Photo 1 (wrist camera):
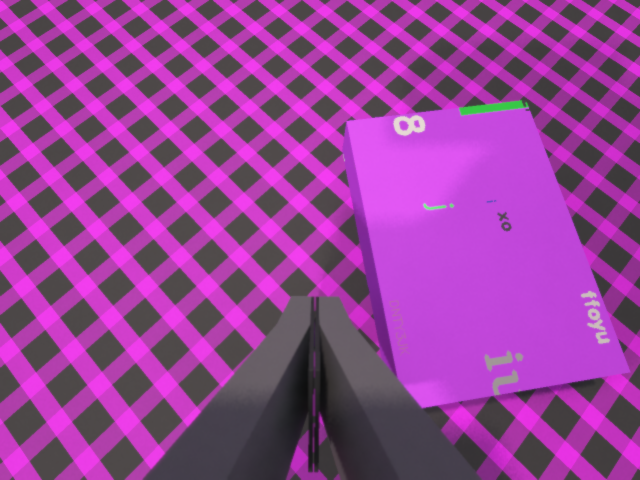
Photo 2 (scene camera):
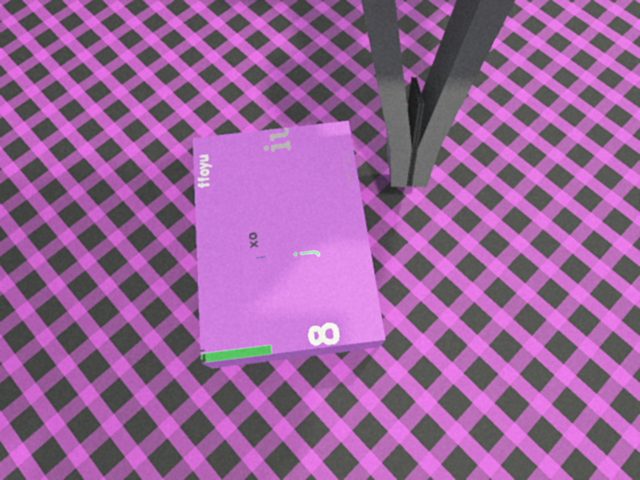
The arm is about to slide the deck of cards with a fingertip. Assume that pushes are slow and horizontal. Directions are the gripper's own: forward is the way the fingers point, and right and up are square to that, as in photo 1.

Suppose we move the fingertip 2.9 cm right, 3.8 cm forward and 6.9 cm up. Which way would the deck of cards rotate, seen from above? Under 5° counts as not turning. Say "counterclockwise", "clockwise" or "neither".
clockwise

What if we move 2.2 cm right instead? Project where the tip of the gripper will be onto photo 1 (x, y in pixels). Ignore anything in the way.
[389, 333]

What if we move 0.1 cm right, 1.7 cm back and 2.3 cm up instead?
[319, 275]
